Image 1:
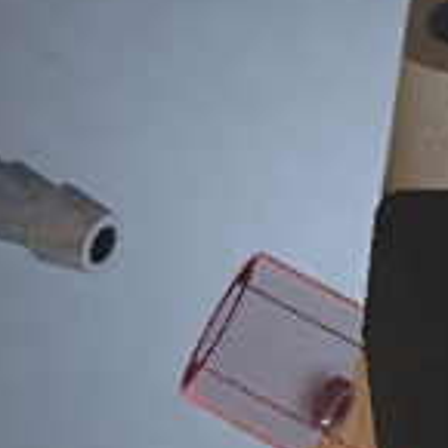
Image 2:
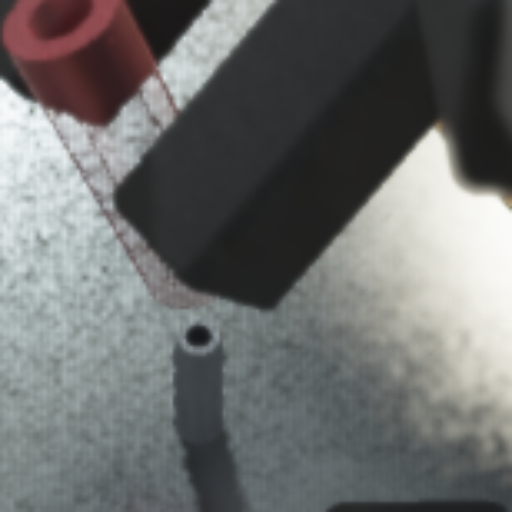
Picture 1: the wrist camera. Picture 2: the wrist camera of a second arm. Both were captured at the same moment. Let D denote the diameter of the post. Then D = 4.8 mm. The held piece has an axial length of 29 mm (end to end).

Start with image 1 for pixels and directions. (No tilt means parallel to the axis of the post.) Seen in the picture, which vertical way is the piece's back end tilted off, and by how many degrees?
Down, 3°
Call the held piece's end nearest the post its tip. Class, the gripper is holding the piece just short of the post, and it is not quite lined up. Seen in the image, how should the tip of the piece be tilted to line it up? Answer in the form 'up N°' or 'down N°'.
down 3°
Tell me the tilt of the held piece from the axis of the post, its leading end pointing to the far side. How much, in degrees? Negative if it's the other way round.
-20
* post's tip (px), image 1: (103, 244)
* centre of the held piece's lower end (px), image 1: (218, 323)
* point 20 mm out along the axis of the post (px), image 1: (405, 384)
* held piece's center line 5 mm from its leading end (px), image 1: (299, 366)
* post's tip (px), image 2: (198, 336)
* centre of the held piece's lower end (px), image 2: (198, 267)
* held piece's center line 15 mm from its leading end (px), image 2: (132, 147)
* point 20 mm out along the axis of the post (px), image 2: (198, 196)
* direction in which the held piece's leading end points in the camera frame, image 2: [0.36, 0.62, 0.70]
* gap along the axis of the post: 8.6 mm
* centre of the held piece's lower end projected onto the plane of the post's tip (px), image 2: (198, 324)
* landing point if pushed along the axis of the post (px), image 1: (95, 265)
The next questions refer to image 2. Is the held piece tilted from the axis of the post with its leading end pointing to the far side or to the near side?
near side
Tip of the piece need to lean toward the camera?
No
